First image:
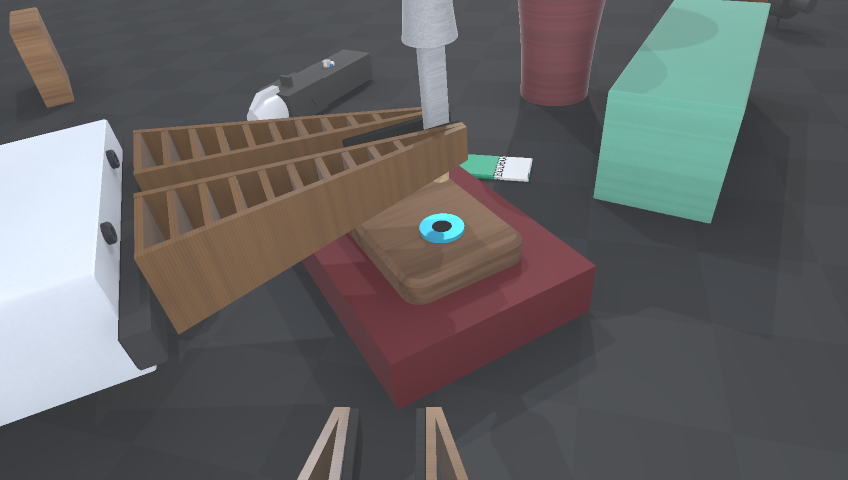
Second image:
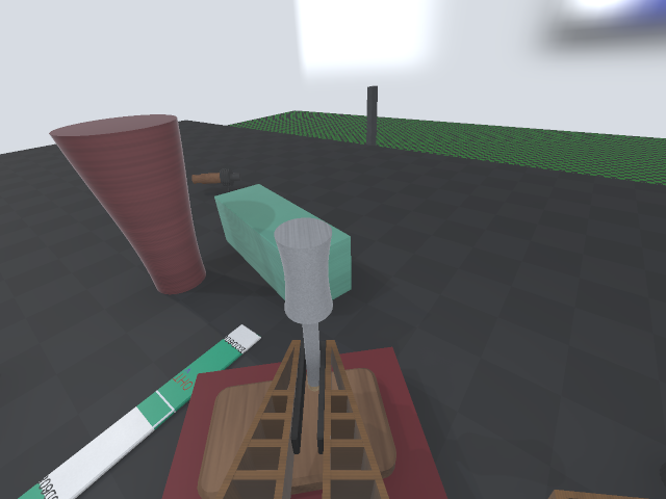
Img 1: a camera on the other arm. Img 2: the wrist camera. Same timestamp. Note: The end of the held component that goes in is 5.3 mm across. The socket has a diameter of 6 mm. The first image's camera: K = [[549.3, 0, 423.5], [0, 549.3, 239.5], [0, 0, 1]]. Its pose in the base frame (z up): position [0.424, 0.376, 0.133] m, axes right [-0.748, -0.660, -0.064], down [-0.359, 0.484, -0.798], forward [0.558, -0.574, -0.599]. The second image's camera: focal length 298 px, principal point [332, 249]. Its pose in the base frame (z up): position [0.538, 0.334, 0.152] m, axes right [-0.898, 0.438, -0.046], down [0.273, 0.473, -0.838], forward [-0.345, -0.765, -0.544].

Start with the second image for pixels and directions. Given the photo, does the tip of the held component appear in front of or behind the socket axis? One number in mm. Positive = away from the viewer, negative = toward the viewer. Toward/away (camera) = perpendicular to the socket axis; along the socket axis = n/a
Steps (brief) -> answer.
The second image: bottom at [314, 384], socket at [339, 410]
The first image: bottom at [440, 177], socket at [441, 226]
Let g be the gap along the axis, d the offset away from the second image's camera, and s the offset to the right in the second image
s ≈ -8.3 mm
In the second image it looks 9.2 mm out along the axis: 0.48 g + 0.88 d + 0.06 s = 9.2
In the first image it looks 14.6 mm out along the axis: 0.81 g + 0.28 d - 0.51 s = 14.6
Solving: g = 11.1 mm, d = 5.0 mm
Final answer: 5.0
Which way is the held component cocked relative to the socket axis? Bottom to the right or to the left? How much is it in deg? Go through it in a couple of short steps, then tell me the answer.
Bottom at [314, 384]
50 mm back along its center line: [307, 286]
If it were straight, that would be at [301, 282]
The difference has a component of 6.2 px to the right
At about 3.54 px/mm, that's 6.2 / 3.54 = 1.8 mm
Its rear end leans asin(1.8 / 50) = 2° that way, so its bottom points to the left
Final answer: left, 2°
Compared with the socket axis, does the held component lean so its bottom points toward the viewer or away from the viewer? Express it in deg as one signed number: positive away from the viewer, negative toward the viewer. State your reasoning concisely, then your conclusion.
Bottom at [314, 384]
50 mm back along its center line: [307, 286]
If it were straight, that would be at [301, 282]
The difference has a component of 4.6 px toward the viewer
At about 2.23 px/mm, that's 4.6 / 2.23 = 2.1 mm
Its rear end leans asin(2.1 / 50) = 2° that way, so its bottom points away from the viewer
Final answer: 2
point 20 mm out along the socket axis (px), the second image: [337, 379]
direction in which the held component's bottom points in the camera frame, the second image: [0.01, 0.82, 0.58]
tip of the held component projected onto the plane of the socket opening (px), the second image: [316, 401]
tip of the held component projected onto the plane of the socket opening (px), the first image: [442, 208]
